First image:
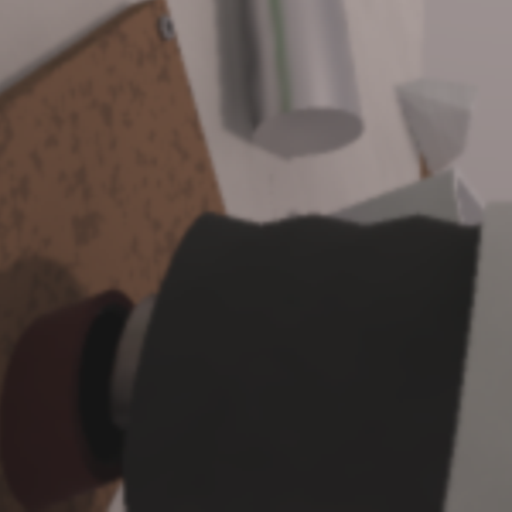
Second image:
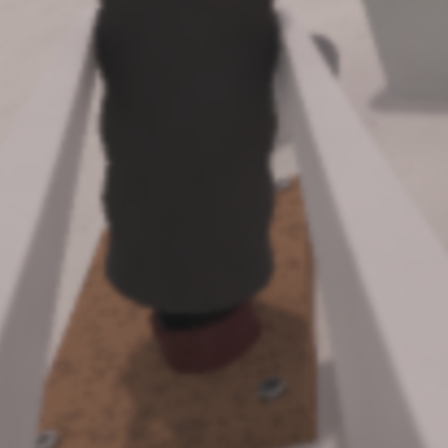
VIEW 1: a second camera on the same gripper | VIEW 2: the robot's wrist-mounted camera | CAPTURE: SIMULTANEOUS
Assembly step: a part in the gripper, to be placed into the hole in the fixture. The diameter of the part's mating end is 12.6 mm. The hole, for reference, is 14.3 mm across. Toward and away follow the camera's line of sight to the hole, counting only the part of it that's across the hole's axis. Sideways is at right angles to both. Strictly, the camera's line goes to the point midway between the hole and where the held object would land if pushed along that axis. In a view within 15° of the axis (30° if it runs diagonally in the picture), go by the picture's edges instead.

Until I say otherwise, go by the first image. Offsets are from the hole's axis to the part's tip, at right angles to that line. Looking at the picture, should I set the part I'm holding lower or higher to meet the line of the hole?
lower
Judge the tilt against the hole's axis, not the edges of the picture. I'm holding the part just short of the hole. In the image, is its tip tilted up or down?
Up
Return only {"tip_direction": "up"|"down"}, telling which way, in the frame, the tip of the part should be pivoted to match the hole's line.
{"tip_direction": "down"}
